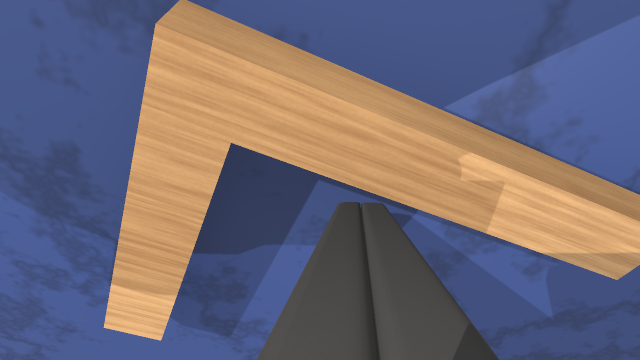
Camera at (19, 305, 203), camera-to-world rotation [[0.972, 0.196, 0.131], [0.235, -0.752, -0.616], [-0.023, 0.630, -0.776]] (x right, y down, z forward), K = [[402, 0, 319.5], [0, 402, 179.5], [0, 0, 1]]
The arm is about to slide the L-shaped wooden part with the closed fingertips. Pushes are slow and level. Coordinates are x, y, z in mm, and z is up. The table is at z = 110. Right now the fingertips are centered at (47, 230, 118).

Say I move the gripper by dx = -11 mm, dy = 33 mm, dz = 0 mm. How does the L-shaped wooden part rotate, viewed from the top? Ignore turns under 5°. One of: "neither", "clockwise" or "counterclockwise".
counterclockwise

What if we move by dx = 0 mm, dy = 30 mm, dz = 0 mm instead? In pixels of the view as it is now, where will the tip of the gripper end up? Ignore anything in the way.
(397, 122)

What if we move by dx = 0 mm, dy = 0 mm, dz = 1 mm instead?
(360, 213)

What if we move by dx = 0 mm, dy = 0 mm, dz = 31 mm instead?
(367, 302)
